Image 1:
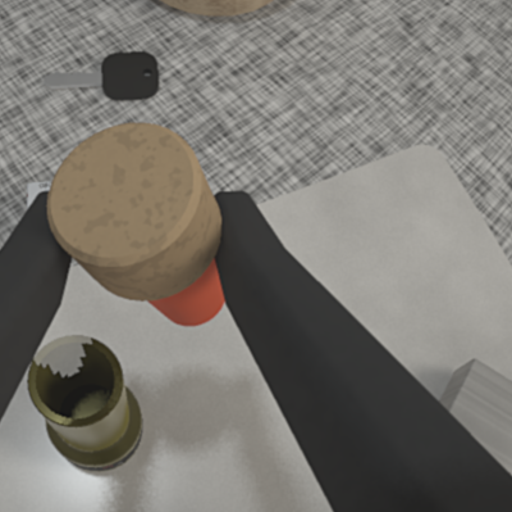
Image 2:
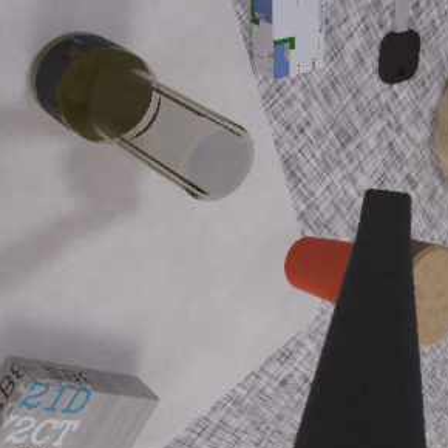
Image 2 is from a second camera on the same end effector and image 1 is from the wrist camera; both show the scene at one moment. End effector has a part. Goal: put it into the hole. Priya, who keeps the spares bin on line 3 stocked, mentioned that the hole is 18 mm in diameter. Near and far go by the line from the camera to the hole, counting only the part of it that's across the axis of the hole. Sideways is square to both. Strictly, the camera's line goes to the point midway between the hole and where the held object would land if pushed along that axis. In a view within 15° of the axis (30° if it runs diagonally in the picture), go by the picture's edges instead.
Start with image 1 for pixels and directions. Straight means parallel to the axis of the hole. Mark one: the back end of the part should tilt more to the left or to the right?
right
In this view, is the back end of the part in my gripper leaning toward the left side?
Yes
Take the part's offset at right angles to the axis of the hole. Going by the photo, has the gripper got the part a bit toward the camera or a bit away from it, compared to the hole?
A bit away from the camera, 12 mm.
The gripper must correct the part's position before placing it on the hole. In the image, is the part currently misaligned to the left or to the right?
To the right
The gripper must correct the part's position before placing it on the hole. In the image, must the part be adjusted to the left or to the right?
To the left
